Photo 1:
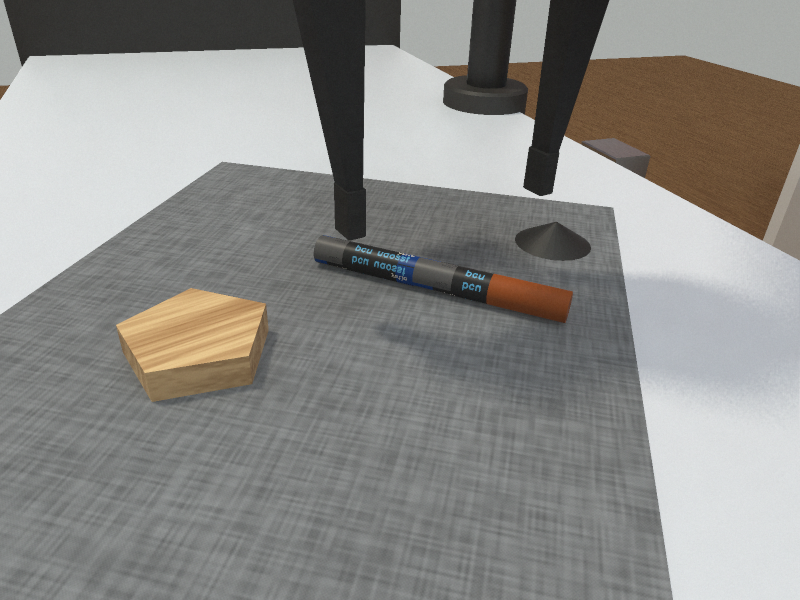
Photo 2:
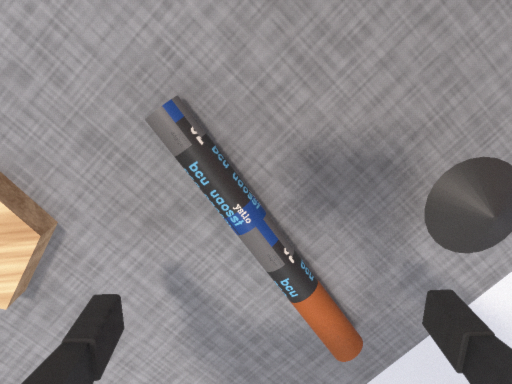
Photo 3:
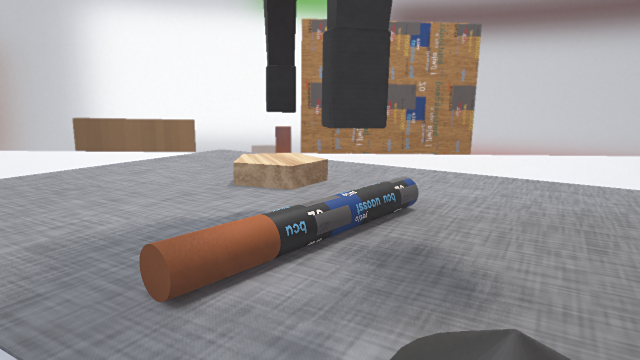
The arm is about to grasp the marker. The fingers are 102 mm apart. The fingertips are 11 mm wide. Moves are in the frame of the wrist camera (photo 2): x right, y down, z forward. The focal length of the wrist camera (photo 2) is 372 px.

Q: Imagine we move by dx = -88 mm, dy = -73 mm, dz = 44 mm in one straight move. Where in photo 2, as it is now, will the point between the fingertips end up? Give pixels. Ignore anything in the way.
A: (78, 119)

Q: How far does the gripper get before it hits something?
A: About 63 mm

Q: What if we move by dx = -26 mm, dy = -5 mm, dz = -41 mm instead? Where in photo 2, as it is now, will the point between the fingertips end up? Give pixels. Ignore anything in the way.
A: (169, 346)
